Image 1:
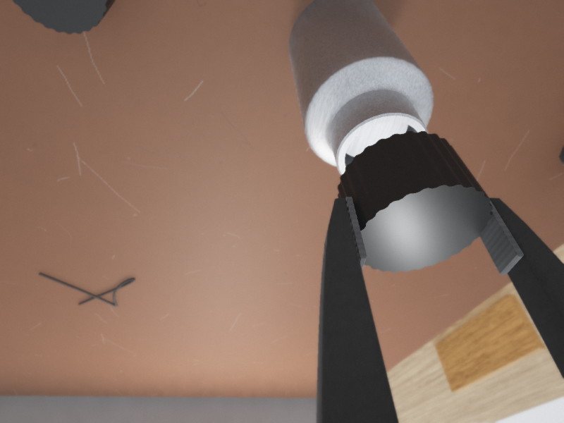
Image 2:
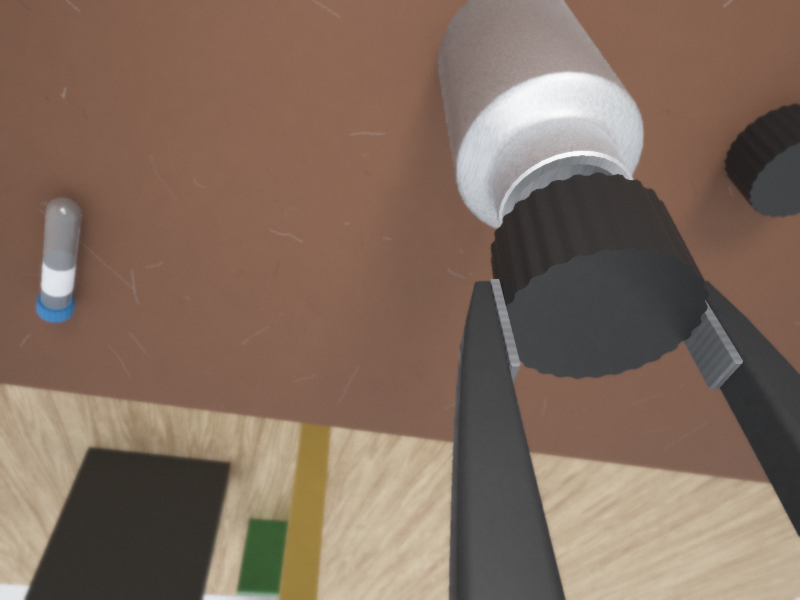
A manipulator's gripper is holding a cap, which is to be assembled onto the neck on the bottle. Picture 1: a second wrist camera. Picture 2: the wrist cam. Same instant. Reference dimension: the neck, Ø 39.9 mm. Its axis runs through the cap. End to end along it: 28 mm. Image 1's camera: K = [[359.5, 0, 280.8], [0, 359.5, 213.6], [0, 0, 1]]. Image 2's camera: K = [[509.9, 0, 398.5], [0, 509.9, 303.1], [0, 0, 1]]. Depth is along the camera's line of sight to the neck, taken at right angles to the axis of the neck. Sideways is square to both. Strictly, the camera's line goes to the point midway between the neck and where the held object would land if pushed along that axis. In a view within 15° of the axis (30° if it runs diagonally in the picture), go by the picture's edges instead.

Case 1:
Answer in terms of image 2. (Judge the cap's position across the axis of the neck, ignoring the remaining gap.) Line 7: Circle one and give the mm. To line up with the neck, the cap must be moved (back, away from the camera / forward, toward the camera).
Back, away from the camera, 0.9 mm
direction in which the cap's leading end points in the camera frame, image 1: [-0.13, -0.74, 0.66]
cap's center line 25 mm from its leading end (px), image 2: (597, 313)
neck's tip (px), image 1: (382, 154)
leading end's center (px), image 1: (395, 180)
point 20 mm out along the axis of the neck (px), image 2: (583, 257)
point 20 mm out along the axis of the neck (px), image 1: (396, 186)
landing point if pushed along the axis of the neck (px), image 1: (384, 155)
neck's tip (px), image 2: (566, 212)
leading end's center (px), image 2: (576, 246)
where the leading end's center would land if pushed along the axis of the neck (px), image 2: (563, 210)
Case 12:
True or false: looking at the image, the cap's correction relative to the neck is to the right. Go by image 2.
True
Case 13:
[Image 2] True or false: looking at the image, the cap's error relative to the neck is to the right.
False
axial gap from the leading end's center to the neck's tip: 16.0 mm
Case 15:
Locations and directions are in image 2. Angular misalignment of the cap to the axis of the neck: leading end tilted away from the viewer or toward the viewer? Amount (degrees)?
away, 2°
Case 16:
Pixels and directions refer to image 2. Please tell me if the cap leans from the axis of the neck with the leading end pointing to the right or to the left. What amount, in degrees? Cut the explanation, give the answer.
right, 2°
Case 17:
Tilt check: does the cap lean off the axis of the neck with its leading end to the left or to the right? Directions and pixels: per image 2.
right
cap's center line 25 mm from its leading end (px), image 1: (419, 228)
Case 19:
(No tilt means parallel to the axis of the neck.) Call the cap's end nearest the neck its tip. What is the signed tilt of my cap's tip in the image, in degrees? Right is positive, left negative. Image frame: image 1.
-2°
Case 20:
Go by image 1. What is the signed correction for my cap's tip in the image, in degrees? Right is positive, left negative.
2°
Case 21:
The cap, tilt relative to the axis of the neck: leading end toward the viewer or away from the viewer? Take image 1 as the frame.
toward
